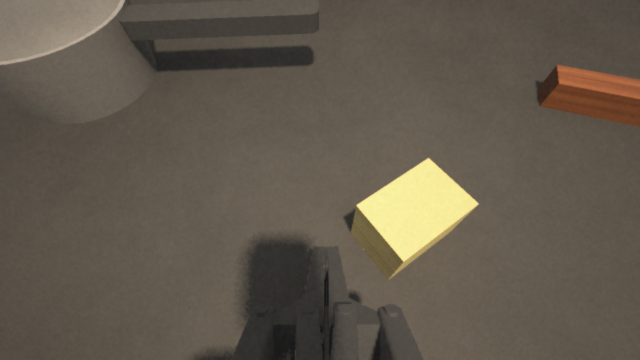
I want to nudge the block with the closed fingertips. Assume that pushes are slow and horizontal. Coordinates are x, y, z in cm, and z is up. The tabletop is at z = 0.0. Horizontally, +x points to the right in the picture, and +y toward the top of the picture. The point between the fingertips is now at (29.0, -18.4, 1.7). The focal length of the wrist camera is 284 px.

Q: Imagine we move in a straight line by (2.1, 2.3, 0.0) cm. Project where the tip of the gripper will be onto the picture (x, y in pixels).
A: (363, 223)

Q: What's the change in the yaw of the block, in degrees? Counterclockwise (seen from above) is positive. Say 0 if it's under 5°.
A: -18
